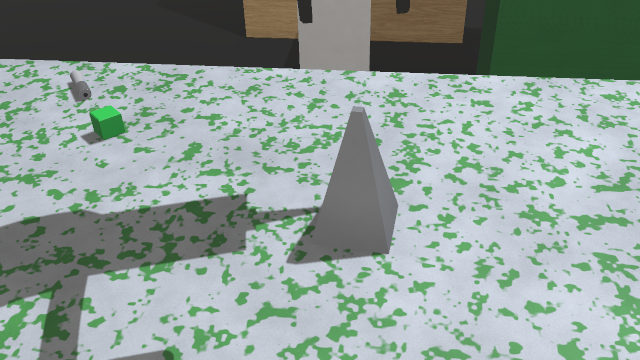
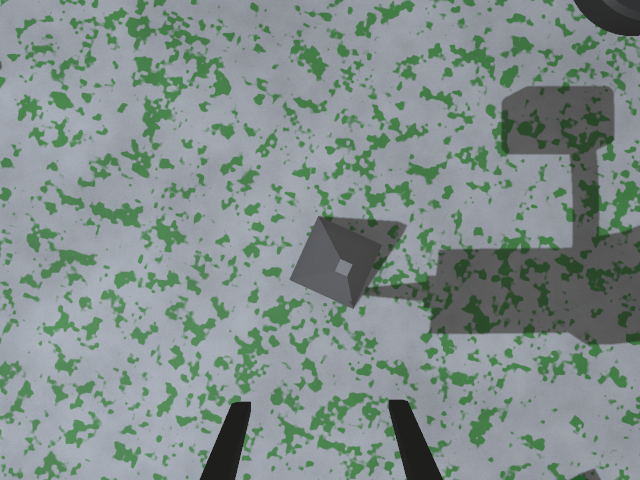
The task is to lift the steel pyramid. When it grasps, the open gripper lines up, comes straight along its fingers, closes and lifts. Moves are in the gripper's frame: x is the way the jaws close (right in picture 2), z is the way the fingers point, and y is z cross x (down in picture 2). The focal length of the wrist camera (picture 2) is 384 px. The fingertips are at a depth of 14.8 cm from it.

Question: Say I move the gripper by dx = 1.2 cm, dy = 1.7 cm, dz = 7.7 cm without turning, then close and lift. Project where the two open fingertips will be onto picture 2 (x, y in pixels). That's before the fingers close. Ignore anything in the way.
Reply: [294, 345] and [384, 344]

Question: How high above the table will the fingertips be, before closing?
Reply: 3.7 cm

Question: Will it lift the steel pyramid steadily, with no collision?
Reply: No.

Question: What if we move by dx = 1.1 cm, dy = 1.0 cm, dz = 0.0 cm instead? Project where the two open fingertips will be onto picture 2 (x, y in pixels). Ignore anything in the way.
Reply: [280, 427] and [416, 425]

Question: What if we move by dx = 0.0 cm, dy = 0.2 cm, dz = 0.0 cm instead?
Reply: [251, 409] and [388, 407]

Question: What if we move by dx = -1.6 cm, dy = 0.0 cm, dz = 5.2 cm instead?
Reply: [236, 340] and [339, 339]

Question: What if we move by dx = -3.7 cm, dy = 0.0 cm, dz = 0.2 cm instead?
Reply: [156, 403] and [293, 401]

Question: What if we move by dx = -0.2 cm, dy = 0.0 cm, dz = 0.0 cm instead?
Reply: [245, 405] and [383, 403]

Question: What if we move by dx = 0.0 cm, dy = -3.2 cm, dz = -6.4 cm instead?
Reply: [189, 475] and [451, 471]

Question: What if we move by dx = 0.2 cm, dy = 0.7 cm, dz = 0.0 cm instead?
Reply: [255, 420] and [392, 418]

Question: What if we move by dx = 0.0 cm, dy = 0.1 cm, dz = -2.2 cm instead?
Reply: [240, 451] and [400, 449]
